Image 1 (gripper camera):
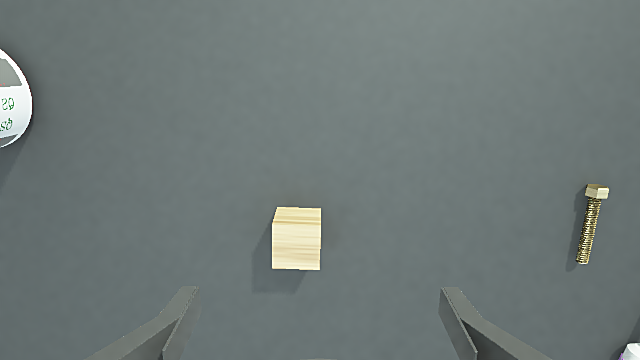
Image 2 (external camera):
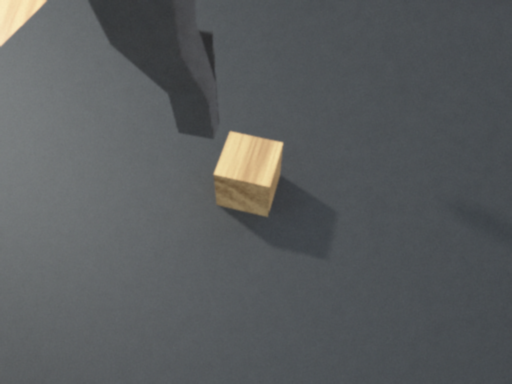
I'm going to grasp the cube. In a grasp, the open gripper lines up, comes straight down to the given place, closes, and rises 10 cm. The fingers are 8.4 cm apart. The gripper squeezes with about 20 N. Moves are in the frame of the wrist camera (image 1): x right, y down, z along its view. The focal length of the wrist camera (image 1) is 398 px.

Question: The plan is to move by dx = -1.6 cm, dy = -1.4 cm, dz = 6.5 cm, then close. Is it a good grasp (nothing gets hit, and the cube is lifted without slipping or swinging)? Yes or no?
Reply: Yes

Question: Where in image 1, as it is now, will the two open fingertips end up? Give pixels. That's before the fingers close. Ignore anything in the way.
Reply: (207, 233) and (370, 234)

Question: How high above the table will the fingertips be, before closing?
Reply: 1.2 cm

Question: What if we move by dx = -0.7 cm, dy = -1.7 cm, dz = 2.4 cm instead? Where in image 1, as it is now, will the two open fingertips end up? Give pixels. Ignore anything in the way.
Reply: (201, 239) and (405, 240)
